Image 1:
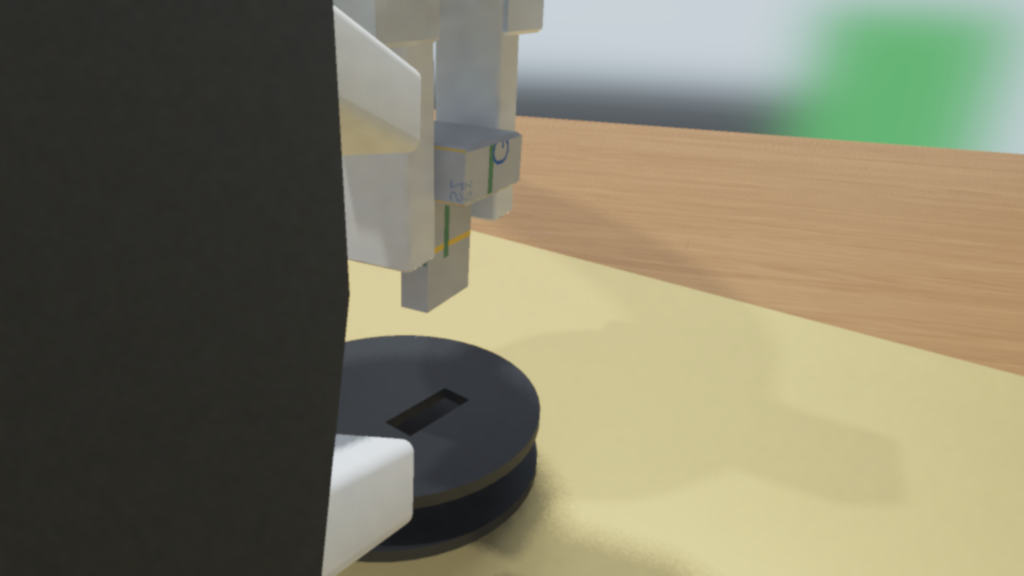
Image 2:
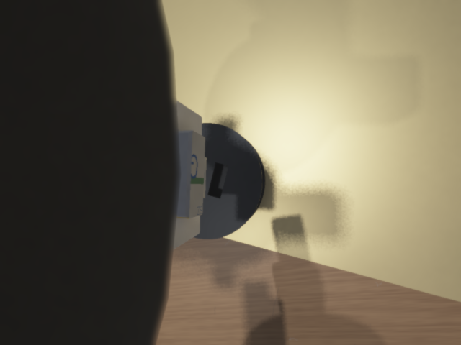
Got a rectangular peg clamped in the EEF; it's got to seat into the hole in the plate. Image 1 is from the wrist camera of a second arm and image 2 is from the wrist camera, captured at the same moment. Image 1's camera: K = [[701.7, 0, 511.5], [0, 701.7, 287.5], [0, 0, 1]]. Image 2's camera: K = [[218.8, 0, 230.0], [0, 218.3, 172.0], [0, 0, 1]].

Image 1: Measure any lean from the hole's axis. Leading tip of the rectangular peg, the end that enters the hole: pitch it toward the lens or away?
Away
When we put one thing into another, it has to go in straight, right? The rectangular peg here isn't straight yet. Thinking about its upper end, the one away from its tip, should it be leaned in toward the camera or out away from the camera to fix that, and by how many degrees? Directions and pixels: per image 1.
In toward the camera, 2 degrees.
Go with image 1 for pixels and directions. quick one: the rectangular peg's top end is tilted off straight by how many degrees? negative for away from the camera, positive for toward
-2°
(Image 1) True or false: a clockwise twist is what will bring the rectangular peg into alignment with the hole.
True
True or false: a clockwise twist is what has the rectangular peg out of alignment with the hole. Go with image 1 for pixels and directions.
False
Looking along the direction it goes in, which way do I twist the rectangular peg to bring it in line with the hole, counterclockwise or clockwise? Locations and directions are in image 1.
Twist it 14° clockwise.
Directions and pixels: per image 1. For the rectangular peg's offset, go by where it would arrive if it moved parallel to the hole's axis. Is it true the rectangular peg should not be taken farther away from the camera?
Yes
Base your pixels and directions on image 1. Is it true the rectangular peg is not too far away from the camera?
No
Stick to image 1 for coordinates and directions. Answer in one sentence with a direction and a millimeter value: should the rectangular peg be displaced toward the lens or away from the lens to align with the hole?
It should be displaced 1.3 mm toward the lens.
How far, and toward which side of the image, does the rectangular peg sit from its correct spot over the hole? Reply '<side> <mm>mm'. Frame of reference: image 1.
right 2.1mm
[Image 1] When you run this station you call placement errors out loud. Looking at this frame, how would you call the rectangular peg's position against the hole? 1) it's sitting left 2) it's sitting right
2
